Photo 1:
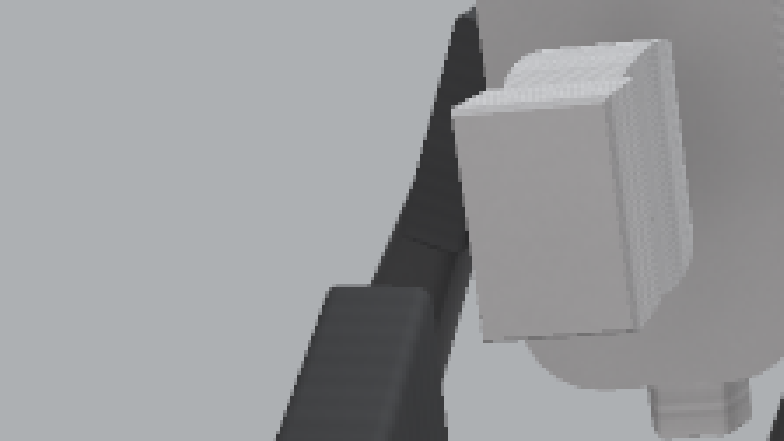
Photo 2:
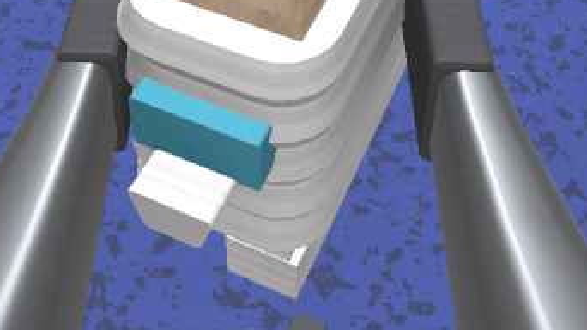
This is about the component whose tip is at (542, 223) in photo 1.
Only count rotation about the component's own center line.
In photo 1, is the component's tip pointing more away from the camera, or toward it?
Toward

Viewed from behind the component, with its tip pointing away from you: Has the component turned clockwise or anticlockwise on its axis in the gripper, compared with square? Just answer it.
Clockwise
